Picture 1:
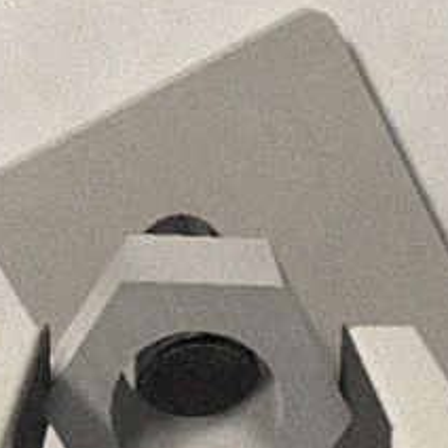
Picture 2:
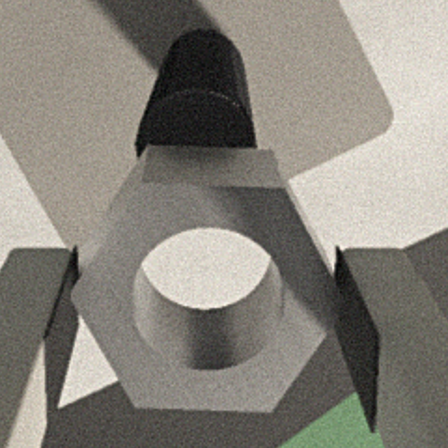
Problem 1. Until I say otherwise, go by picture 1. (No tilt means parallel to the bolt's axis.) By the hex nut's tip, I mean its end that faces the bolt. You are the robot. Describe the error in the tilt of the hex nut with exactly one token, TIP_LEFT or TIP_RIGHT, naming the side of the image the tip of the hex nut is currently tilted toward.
TIP_RIGHT

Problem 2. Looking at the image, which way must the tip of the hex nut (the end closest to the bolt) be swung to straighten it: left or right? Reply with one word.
left

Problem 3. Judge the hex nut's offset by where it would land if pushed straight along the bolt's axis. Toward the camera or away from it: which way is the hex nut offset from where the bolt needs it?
Toward

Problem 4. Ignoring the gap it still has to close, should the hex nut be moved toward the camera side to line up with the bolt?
No

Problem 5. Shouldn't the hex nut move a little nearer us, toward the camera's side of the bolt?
No
